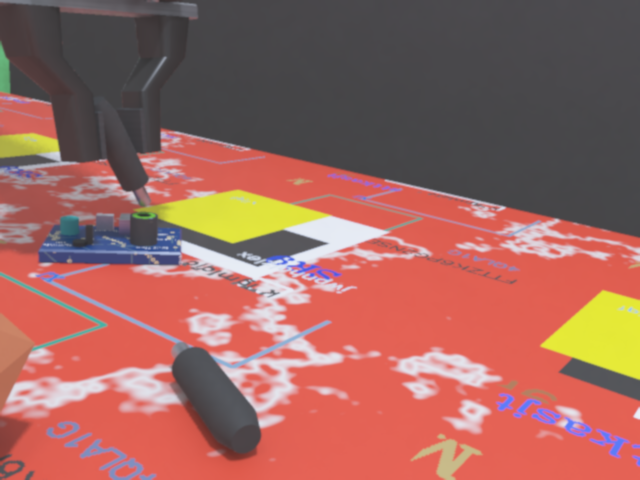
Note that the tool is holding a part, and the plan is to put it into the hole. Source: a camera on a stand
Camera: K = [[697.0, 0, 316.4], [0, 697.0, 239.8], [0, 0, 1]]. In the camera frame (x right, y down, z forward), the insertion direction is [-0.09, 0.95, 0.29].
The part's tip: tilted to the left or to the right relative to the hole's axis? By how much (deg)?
right, 23 degrees
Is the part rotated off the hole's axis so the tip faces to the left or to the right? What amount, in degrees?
right, 23 degrees
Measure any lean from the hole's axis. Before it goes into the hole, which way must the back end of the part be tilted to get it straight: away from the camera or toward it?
The back end must be tilted 18° away from the camera.
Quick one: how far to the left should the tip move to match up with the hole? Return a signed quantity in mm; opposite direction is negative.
0.7
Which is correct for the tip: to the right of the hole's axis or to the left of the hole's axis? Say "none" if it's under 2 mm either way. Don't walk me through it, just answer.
none
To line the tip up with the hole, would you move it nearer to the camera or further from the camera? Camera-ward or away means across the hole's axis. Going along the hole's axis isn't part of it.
nearer
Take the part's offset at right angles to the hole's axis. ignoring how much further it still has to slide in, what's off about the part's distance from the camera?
it's too far
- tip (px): (146, 204)
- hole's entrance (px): (144, 215)
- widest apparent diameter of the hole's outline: 14 px
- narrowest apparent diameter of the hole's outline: 4 px
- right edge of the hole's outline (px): (151, 215)
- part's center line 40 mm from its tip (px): (105, 123)
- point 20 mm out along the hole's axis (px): (144, 168)
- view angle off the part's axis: 60 degrees
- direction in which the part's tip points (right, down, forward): [0.25, 0.75, 0.61]
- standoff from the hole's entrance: 4.1 mm
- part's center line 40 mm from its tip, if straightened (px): (147, 108)
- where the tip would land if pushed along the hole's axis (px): (145, 213)
